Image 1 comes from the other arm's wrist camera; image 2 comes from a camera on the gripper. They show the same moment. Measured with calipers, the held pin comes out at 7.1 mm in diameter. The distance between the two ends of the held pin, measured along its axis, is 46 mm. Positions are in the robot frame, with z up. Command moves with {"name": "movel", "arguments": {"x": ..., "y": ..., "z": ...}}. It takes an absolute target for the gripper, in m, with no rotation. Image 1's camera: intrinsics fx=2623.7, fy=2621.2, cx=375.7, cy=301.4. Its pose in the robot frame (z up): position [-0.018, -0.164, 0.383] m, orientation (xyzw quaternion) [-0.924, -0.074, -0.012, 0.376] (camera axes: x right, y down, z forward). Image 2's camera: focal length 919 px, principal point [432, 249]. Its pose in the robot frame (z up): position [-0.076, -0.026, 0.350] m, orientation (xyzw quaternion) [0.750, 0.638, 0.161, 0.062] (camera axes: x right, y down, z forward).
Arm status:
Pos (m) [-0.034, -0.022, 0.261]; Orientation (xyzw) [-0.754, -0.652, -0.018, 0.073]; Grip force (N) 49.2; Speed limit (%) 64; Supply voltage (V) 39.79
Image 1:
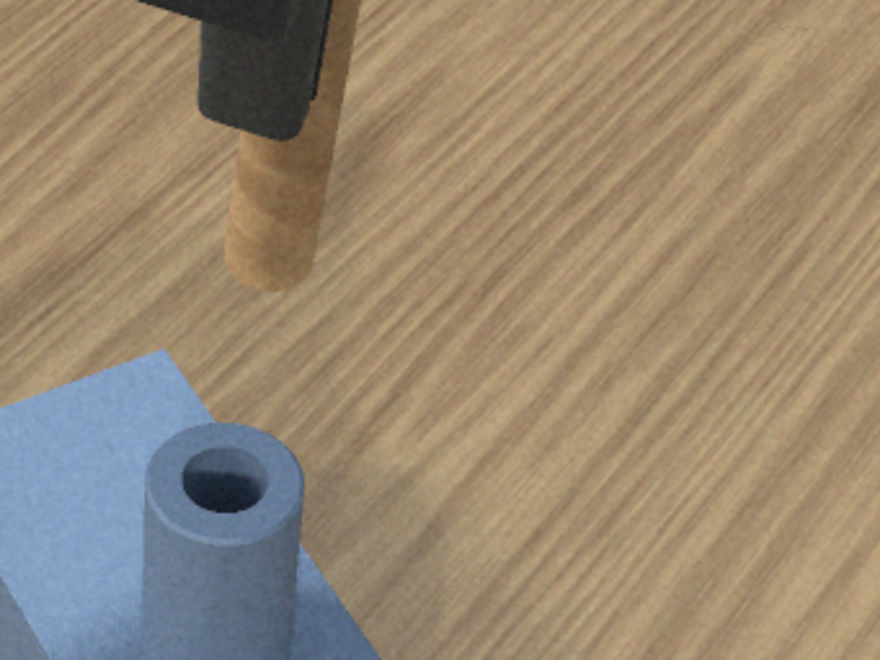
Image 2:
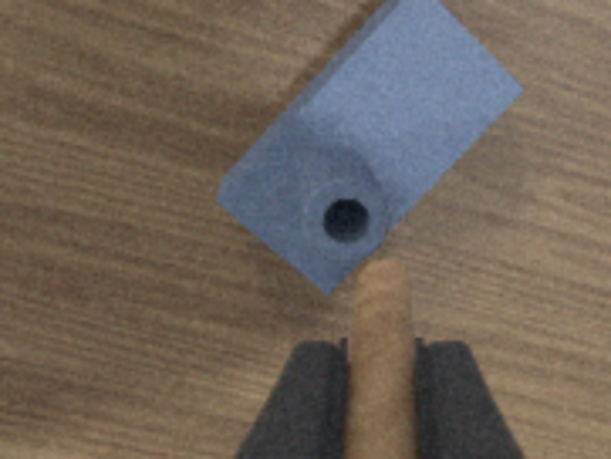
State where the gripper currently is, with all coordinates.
[-0.034, -0.022, 0.261]
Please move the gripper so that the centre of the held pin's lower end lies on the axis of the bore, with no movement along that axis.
{"name": "movel", "arguments": {"x": -0.036, "y": -0.025, "z": 0.261}}
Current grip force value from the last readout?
49.2 N
